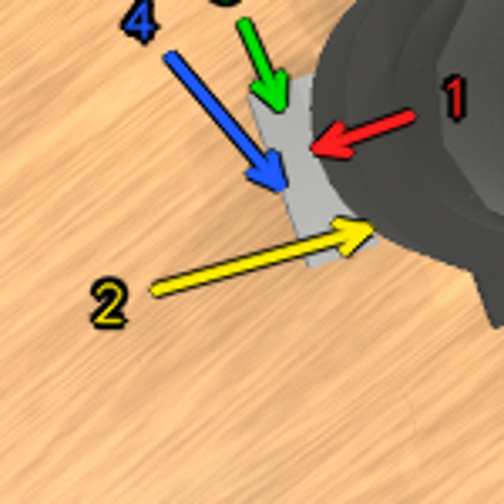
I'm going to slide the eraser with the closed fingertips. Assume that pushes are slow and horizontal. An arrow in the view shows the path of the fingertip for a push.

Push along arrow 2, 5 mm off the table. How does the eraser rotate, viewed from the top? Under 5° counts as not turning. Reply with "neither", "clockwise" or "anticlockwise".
anticlockwise
